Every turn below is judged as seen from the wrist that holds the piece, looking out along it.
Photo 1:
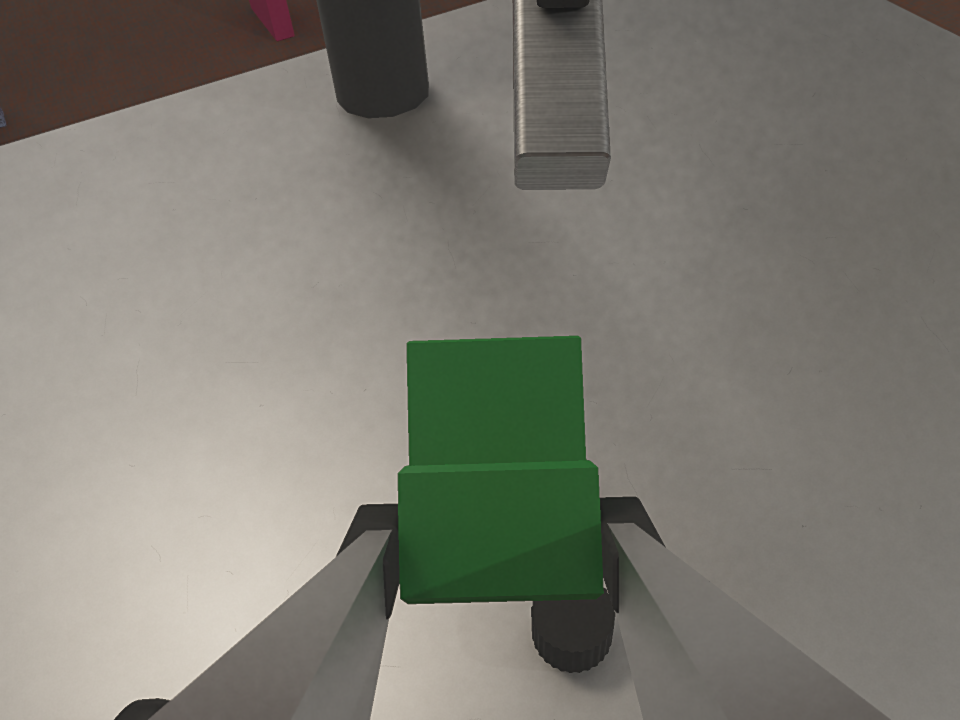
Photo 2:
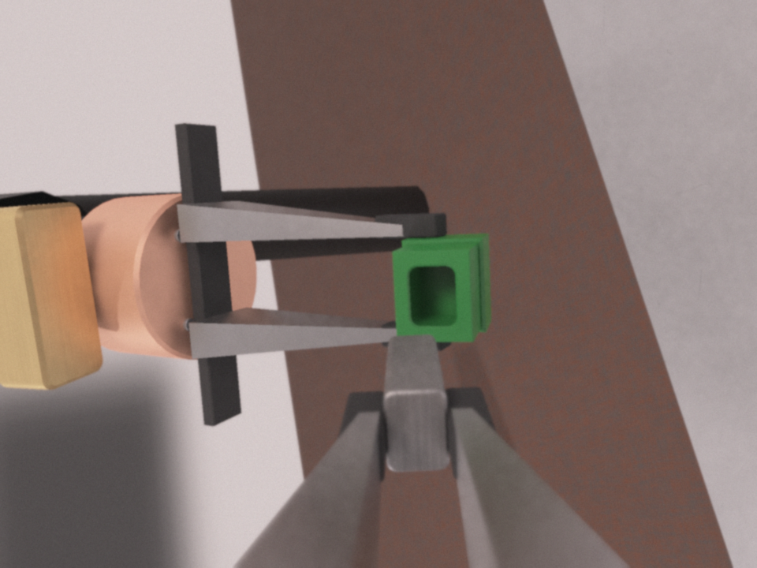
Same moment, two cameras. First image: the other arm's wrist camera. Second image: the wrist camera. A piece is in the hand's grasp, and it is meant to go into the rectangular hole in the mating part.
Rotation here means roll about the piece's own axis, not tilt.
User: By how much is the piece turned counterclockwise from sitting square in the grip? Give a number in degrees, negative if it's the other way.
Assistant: 0
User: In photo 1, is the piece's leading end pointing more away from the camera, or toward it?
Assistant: toward
